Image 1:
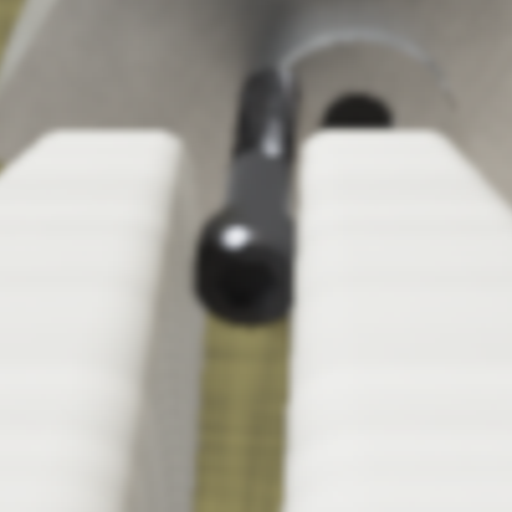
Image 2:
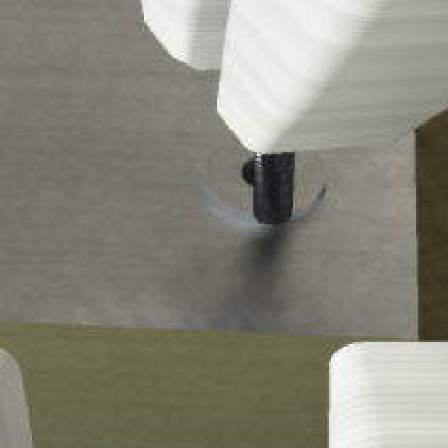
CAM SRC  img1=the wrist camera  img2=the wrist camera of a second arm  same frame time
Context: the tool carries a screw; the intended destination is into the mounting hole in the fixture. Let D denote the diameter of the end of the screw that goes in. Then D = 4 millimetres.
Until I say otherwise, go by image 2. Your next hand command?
Move the screw 0.1 cm left and 0.6 cm farther from the camera. Then guide it straight in.
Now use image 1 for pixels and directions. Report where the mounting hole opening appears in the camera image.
[357, 125]
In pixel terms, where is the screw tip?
[270, 93]
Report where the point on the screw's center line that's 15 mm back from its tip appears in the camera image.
[255, 219]
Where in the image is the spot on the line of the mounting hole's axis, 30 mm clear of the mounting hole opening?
[351, 421]
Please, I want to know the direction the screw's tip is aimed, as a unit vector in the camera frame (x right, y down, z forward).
[0.00, -0.42, 0.91]
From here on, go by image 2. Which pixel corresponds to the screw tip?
[272, 213]
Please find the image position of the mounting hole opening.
[265, 172]
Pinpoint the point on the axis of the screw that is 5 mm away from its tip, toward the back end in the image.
[273, 177]
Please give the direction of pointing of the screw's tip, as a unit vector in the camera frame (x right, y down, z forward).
[-0.04, 0.72, 0.70]
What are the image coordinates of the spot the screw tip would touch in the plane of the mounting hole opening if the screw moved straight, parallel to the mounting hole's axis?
[272, 214]
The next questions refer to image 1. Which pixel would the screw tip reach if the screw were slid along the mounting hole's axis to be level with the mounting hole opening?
[270, 92]
